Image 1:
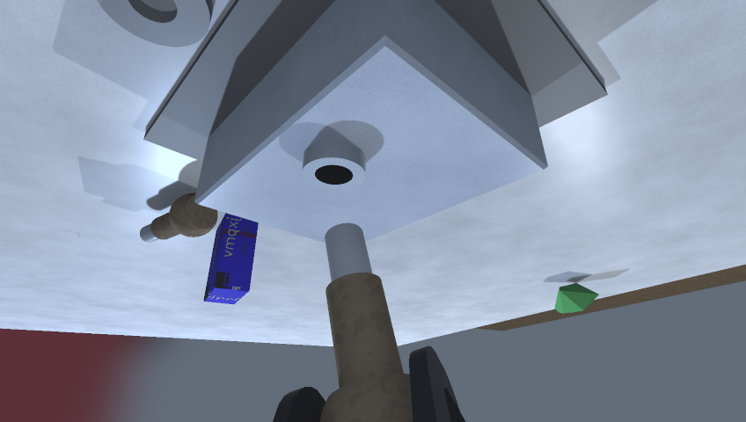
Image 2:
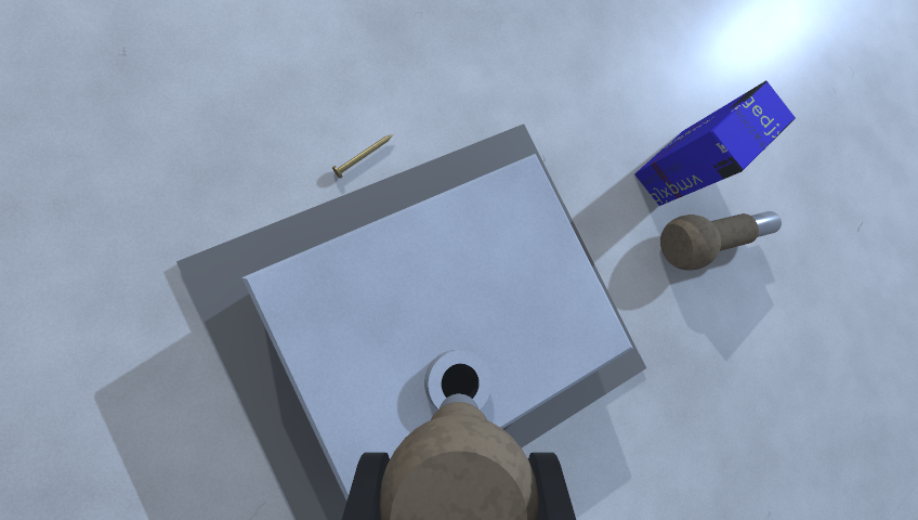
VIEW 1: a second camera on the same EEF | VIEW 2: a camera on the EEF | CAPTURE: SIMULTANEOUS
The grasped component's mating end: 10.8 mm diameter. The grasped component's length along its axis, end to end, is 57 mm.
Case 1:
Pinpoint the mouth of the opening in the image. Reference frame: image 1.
[334, 175]
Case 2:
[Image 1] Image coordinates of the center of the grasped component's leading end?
[343, 234]
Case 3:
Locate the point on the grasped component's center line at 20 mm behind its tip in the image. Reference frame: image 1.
[356, 299]
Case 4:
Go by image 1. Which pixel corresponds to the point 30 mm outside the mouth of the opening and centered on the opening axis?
[330, 263]
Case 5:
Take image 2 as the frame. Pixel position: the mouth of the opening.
[460, 383]
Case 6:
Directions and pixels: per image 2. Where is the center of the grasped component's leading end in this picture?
[458, 414]
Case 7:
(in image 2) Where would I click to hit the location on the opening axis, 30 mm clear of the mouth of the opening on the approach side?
[490, 392]
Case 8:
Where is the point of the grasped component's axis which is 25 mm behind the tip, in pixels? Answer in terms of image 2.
[458, 446]
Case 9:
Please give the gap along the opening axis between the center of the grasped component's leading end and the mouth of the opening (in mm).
23.9
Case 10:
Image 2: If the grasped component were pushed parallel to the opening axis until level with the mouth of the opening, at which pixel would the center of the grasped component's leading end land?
[439, 403]
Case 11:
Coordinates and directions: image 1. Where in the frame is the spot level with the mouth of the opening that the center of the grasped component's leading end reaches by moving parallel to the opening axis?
[345, 162]
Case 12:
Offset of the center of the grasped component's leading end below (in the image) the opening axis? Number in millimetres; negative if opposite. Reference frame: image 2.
+5.8
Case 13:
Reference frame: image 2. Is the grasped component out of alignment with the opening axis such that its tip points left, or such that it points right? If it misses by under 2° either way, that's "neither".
right
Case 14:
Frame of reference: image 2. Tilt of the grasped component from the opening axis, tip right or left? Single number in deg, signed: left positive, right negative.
-14
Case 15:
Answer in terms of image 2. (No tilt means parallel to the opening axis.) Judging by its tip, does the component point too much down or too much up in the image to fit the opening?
up
